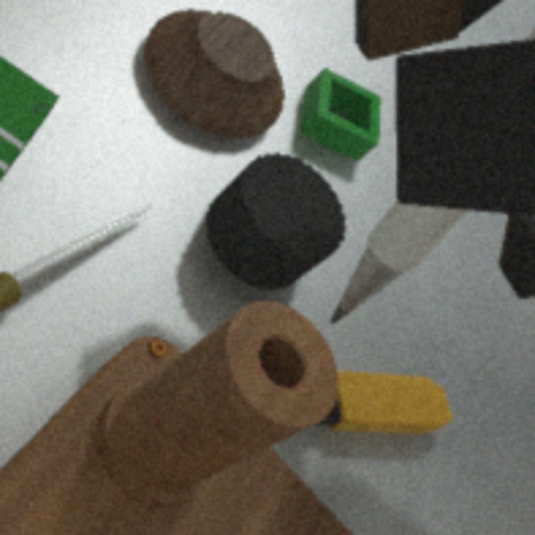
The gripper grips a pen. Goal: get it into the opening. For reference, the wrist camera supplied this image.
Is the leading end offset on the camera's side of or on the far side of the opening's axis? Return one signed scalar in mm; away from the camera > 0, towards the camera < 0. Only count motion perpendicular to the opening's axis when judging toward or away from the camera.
1.7
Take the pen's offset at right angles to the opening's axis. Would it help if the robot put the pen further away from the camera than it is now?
No
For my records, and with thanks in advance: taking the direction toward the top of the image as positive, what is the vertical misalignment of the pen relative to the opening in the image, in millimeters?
+1.1 mm
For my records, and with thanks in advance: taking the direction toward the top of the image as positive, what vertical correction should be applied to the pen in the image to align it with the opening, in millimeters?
-1.1 mm
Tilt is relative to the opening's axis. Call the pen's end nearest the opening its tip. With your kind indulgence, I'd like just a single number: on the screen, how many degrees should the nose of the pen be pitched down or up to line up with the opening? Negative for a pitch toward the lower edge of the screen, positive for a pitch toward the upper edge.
+12°
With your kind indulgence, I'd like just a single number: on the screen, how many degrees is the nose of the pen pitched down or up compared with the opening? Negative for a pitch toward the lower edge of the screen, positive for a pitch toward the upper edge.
-12°
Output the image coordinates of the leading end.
(331, 322)
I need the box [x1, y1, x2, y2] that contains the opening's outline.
[261, 337, 305, 387]
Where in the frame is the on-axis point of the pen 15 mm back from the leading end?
(380, 265)
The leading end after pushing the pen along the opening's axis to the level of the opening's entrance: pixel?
(286, 351)
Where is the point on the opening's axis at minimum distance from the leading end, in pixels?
(329, 332)
